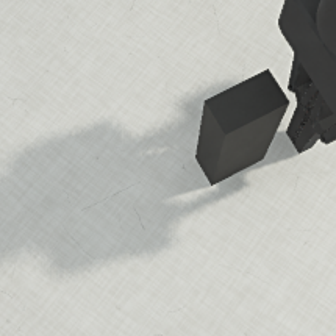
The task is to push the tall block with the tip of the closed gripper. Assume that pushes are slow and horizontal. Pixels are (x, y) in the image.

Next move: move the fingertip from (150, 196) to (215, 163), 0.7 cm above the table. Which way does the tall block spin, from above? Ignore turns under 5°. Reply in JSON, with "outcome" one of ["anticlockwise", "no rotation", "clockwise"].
{"outcome": "no rotation"}
